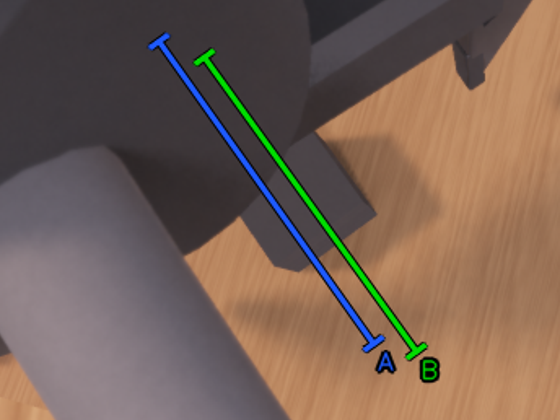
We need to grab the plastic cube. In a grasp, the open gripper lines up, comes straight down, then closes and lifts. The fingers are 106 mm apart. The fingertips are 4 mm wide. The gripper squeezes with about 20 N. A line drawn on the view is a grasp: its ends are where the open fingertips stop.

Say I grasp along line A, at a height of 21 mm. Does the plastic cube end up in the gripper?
Yes
